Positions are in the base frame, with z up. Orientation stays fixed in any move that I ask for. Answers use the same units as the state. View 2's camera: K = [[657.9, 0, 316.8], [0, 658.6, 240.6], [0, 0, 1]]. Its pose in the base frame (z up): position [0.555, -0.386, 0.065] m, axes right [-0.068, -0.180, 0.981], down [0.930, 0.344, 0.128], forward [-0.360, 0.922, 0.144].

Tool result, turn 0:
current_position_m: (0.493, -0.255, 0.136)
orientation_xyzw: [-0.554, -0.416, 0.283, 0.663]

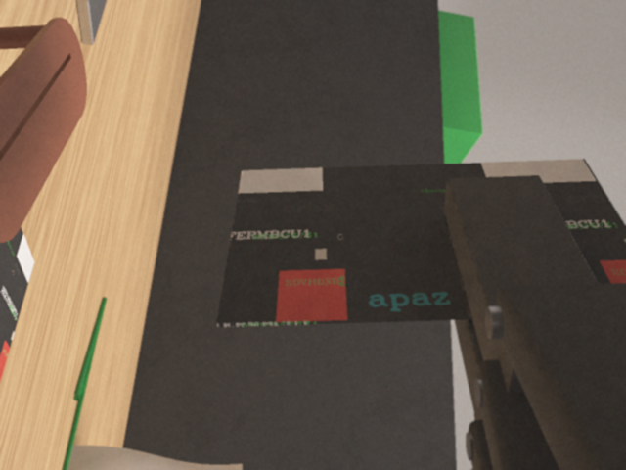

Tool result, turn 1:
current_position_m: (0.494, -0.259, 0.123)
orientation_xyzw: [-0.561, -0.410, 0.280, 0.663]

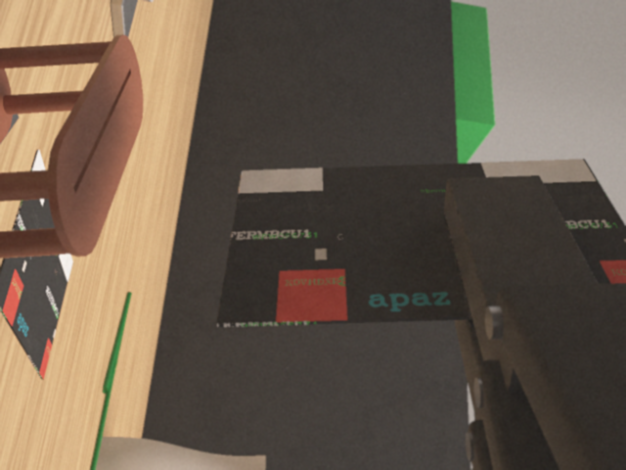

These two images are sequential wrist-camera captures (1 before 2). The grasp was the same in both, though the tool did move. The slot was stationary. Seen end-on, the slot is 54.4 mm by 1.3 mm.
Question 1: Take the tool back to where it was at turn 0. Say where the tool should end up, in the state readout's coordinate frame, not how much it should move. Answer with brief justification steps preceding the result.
Now at (0.494, -0.259, 0.123)
Move by (-0.001, 0.004, 0.013)
x: 0.494 - 0.001 = 0.493
y: -0.259 + 0.004 = -0.255
z: 0.123 + 0.013 = 0.136
Answer: (0.493, -0.255, 0.136)
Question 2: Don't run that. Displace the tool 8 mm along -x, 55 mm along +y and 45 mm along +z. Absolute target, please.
(0.486, -0.204, 0.168)
